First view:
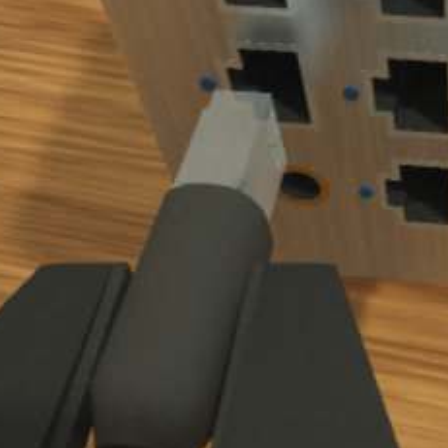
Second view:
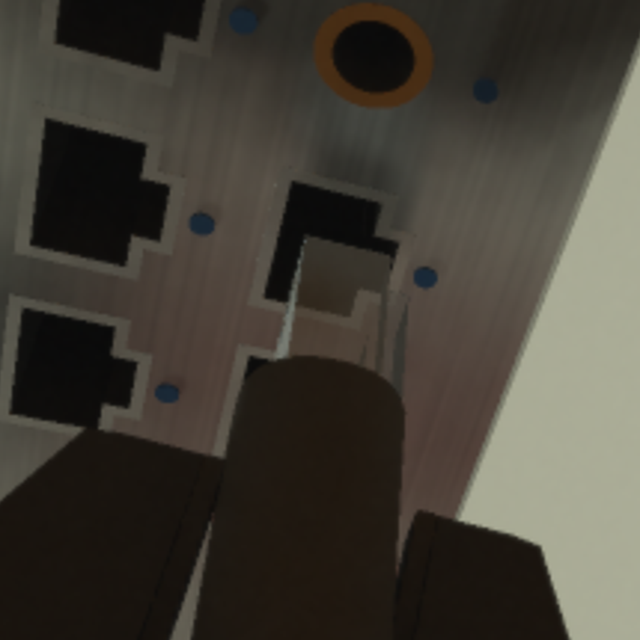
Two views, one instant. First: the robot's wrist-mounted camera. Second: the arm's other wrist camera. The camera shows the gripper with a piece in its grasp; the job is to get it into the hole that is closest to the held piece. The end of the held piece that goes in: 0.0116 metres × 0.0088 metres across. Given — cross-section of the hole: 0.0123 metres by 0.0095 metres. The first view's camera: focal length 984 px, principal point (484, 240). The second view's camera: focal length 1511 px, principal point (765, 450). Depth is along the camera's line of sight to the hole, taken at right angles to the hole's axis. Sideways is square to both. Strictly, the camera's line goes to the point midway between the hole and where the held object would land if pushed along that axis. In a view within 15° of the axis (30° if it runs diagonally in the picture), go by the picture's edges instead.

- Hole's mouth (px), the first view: (276, 87)
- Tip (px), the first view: (253, 125)
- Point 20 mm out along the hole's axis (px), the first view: (235, 210)
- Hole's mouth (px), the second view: (321, 251)
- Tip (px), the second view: (333, 300)
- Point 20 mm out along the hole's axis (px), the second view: (300, 408)
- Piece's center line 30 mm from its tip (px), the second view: (299, 574)
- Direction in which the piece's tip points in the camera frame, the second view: [-0.13, -0.68, 0.73]
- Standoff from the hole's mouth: 6.5 mm
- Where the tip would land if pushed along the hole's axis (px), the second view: (338, 253)
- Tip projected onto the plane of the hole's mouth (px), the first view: (265, 87)
